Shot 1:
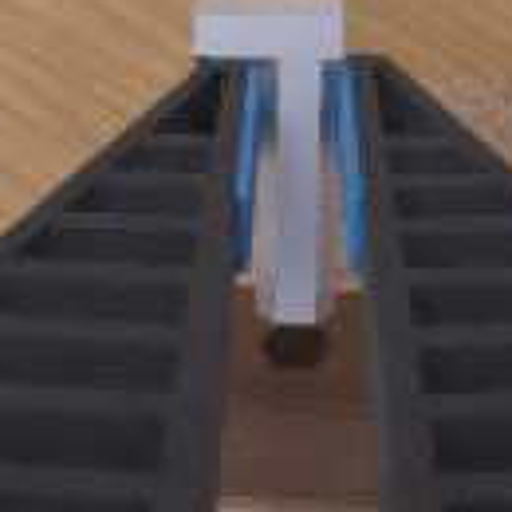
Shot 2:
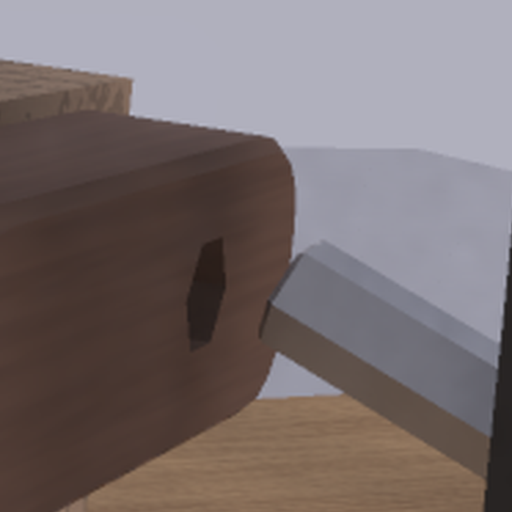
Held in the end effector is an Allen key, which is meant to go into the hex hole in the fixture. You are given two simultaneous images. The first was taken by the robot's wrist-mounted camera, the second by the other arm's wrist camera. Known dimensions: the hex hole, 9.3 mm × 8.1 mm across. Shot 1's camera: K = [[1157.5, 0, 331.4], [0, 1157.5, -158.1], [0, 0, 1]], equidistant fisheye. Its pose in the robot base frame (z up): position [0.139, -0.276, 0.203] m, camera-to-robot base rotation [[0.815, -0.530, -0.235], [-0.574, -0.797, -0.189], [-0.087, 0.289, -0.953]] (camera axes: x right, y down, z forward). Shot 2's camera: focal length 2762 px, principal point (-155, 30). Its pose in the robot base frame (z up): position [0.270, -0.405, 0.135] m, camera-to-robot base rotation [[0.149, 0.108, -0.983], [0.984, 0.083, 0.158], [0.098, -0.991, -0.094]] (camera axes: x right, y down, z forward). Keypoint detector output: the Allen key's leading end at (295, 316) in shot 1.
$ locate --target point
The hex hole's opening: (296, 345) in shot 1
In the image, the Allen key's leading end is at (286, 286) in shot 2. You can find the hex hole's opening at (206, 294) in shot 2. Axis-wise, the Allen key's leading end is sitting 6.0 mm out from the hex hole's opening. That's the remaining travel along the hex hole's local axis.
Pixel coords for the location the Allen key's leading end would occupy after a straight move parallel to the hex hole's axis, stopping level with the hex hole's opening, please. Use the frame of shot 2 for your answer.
(208, 273)
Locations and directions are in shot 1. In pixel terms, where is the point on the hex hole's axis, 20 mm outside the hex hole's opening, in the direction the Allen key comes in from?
(291, 209)
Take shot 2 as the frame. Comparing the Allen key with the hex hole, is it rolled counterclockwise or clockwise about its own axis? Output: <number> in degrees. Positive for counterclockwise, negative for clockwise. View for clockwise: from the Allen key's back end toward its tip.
6
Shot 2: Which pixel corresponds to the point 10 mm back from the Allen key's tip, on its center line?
(405, 358)
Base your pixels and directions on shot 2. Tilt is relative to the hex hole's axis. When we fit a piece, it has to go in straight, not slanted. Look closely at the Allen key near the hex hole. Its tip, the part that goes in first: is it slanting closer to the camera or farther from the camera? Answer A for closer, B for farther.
A
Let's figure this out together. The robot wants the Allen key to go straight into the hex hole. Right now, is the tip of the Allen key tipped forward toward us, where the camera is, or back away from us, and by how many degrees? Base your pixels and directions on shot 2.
Forward toward us, 4 degrees.
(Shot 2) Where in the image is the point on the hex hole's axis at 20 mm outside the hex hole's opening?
(473, 341)
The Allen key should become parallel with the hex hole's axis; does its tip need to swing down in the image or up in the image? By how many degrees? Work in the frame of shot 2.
21 degrees down
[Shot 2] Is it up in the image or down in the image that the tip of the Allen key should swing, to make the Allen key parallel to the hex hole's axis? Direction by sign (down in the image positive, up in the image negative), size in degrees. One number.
21
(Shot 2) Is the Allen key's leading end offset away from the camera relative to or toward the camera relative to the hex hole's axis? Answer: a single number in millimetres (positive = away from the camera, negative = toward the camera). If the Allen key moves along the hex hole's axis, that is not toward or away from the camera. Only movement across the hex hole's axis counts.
-0.5
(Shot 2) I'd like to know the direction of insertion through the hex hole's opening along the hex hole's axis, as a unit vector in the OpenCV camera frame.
[-0.90, -0.13, 0.43]
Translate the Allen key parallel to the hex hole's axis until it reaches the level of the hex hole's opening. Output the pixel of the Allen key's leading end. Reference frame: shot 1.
(296, 354)
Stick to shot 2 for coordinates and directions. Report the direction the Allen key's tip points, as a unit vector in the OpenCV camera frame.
[-0.80, -0.48, 0.36]
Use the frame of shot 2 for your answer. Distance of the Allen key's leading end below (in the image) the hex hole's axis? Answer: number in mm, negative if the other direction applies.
-1.6
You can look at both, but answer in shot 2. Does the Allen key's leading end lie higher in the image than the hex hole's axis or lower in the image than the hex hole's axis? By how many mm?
1.6 mm higher
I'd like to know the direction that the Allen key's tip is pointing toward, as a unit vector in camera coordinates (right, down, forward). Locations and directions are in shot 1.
[-0.02, 1.00, -0.08]
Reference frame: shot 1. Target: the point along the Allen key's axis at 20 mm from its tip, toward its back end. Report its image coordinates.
(298, 146)
